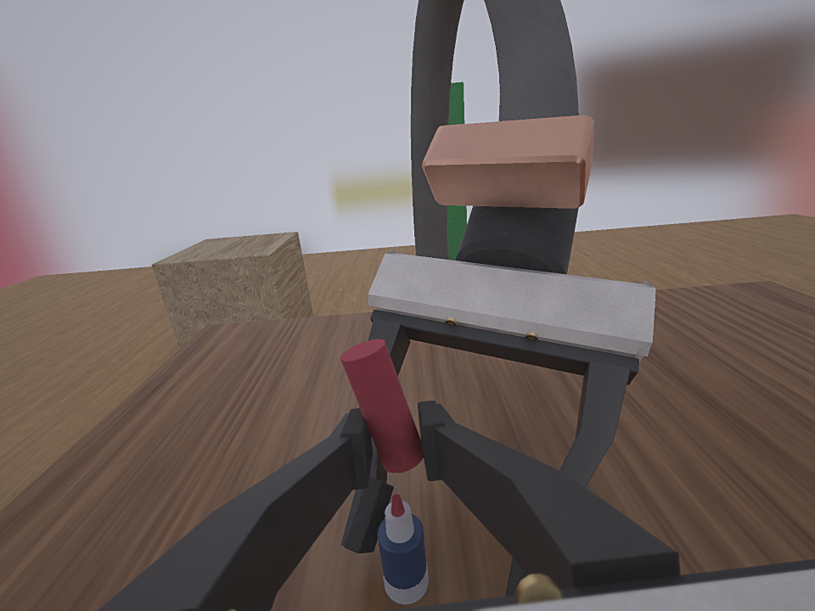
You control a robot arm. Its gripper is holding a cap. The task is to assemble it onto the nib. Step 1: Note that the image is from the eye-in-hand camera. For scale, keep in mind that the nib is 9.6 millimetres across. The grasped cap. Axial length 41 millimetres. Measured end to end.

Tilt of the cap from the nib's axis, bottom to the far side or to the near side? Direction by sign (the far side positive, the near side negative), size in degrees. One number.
-8
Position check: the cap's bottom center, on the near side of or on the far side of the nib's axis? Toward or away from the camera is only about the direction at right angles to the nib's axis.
far side
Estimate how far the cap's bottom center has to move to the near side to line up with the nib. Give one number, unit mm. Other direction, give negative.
6.1
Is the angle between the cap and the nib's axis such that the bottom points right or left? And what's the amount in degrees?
right, 13 degrees
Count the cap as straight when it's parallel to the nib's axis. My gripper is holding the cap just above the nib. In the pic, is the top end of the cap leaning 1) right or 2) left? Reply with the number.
2
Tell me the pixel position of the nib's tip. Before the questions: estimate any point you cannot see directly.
[396, 497]
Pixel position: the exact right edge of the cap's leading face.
[424, 450]
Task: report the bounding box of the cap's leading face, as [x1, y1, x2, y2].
[383, 443, 425, 473]
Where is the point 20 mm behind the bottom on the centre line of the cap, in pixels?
[384, 407]
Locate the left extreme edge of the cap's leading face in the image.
[383, 465]
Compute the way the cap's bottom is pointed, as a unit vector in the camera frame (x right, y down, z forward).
[0.32, 0.92, 0.24]
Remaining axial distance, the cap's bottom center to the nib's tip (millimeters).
10.3 mm
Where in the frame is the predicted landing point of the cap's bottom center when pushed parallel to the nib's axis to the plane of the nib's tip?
[406, 481]
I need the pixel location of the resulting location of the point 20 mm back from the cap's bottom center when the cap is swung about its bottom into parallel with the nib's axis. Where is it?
[399, 409]
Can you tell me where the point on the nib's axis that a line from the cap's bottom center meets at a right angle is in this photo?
[393, 473]
